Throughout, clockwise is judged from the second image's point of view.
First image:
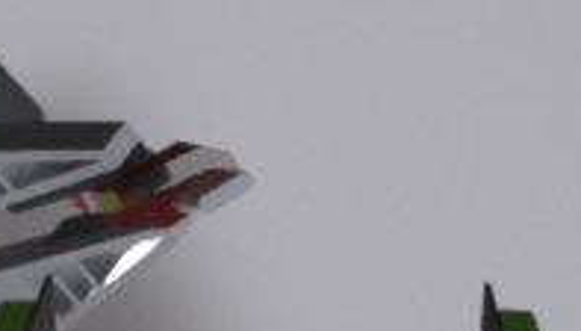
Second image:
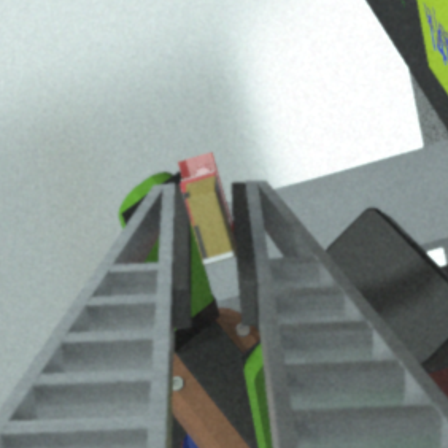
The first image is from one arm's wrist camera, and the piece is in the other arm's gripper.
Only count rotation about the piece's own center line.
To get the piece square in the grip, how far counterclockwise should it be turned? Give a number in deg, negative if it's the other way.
-14
